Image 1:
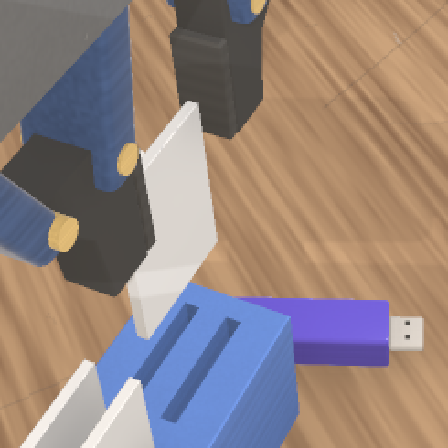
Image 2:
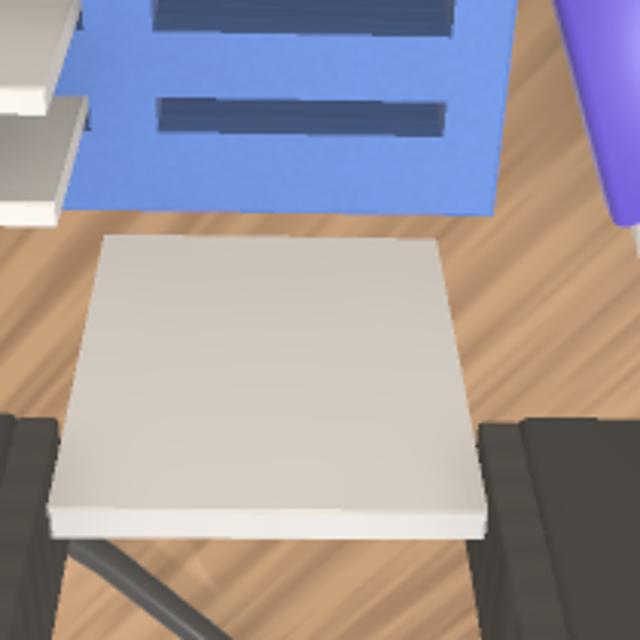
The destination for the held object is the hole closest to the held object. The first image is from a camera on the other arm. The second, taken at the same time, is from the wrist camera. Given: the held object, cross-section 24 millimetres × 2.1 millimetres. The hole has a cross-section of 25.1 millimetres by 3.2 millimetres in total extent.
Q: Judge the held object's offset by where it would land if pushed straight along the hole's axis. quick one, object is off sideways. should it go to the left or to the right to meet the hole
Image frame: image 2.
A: to the right

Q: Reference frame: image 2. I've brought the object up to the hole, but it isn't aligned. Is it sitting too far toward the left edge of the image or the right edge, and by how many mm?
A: The left edge, 2.5 mm
